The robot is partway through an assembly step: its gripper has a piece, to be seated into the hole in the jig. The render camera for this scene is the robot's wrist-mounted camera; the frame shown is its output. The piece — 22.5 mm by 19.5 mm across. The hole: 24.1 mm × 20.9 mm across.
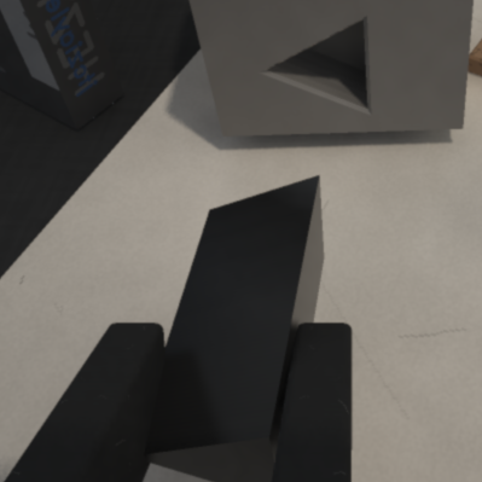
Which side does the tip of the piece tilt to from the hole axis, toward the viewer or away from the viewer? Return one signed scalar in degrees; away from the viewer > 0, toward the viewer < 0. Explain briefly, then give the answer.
Tip at [284, 215]
30 mm back along its center line: [246, 382]
If it were straight, that would be at [268, 383]
The difference has a component of 1.4 px away from the viewer
At about 3.31 px/mm, that's 1.4 / 3.31 = 0.4 mm
Its rear end leans asin(0.4 / 30) = 1° that way, so its tip points toward the viewer
So: -1
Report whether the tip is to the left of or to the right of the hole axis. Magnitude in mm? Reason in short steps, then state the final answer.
Tip at [284, 215], hole at [332, 70]
Gap along the axis ≈ 38.9 mm
Pushed straight in, it lands at [297, 69]
Its miss has a component of 34.7 px to the left
Scale that way ≈ 4.81 px/mm
Offset = 34.7 / 4.81 = 7.2 mm
So: Left, 7.2 mm
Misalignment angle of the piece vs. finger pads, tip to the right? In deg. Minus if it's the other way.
6
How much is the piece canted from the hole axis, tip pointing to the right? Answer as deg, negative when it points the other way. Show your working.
Tip at [284, 215]
30 mm back along its center line: [246, 382]
If it were straight, that would be at [268, 383]
The difference has a component of 22.6 px to the left
At about 7.15 px/mm, that's 22.6 / 7.15 = 3.2 mm
Its rear end leans asin(3.2 / 30) = 6° that way, so its tip points to the right
So: 6
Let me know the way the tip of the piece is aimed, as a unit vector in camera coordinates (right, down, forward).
[0.11, -0.70, 0.70]
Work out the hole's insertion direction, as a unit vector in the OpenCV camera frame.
[0.00, -0.70, 0.71]
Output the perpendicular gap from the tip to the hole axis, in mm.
7.2 mm
